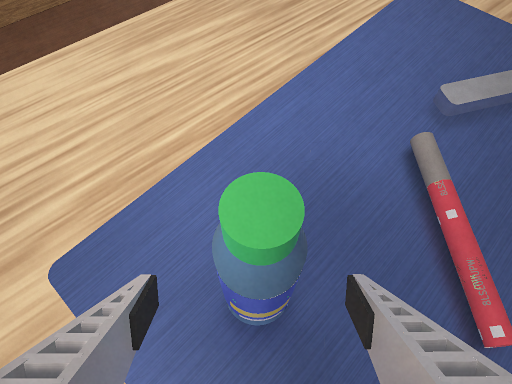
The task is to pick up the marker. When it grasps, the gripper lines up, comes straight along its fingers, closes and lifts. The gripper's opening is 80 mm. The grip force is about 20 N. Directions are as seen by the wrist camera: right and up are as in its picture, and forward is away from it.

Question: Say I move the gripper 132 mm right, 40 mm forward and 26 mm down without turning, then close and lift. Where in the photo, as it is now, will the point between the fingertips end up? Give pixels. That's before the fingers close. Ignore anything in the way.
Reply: [495, 316]

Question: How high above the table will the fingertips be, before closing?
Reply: 13 mm

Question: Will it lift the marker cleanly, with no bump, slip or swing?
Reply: Yes.

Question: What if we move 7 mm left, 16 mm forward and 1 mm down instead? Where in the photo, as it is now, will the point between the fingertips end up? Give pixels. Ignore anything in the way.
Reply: [238, 281]

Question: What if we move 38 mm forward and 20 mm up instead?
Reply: [253, 232]

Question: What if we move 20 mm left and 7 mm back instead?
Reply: [203, 294]

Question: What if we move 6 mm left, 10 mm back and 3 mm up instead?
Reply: [236, 291]

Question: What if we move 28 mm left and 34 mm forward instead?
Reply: [198, 271]

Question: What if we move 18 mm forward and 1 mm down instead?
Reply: [252, 282]

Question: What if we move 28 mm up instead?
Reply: [252, 224]

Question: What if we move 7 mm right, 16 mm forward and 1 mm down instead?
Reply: [268, 282]
